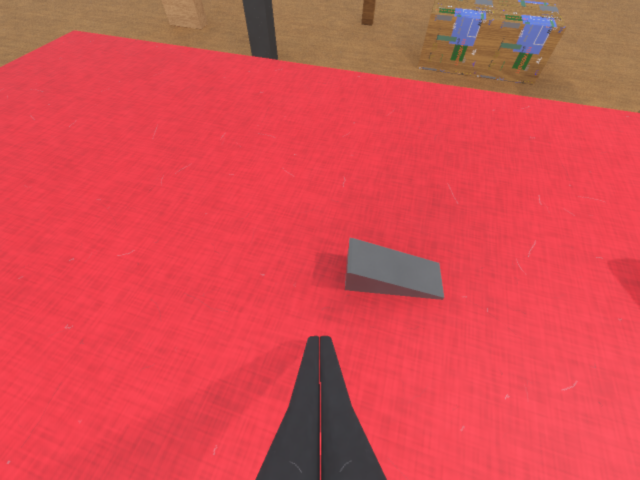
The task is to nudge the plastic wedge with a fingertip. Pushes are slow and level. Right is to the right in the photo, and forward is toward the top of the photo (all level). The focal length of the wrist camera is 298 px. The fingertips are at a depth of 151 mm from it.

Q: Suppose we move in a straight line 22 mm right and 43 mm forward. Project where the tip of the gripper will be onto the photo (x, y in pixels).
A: [357, 265]

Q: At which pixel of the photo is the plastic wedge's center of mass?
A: [382, 270]

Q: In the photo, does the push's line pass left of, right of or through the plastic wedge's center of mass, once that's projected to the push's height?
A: Left of it

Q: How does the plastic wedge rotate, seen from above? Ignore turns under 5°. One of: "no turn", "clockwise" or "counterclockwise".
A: clockwise
